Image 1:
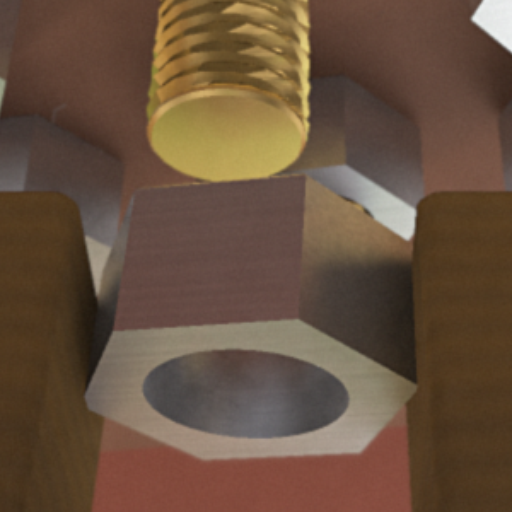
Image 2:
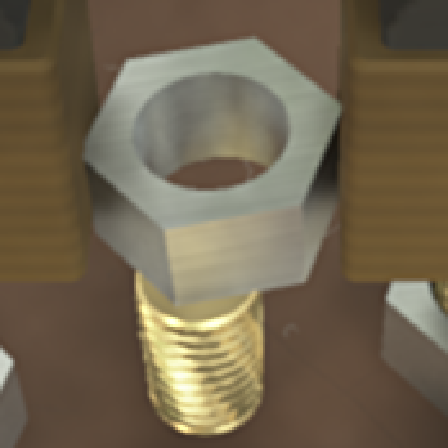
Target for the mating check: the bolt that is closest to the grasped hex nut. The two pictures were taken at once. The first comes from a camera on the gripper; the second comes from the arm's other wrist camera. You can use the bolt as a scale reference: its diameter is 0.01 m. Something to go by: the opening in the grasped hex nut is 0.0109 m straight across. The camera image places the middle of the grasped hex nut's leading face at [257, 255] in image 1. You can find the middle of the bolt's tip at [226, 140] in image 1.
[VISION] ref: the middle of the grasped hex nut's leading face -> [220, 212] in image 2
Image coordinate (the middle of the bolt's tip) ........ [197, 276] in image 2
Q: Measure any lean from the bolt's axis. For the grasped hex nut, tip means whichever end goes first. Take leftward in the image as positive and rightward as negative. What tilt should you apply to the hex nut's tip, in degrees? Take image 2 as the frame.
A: 2°

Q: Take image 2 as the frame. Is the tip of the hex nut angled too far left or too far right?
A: Too far right

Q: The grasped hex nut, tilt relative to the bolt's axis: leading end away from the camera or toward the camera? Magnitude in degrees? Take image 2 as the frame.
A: 0°

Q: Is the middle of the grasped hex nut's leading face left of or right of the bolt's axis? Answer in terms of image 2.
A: Right

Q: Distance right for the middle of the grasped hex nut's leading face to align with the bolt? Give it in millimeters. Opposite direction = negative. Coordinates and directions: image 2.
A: -2.1

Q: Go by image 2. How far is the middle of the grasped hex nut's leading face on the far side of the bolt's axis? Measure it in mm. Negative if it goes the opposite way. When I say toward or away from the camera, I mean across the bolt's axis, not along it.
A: -0.4
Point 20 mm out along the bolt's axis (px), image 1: [207, 464]
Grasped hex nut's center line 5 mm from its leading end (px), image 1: [250, 335]
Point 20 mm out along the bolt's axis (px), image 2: [182, 87]
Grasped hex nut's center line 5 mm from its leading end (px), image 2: [215, 165]
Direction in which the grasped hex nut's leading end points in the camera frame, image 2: [0.04, 0.51, 0.86]
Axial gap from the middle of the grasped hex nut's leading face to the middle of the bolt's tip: 7.8 mm
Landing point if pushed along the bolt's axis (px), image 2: [224, 279]
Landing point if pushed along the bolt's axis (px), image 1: [261, 143]
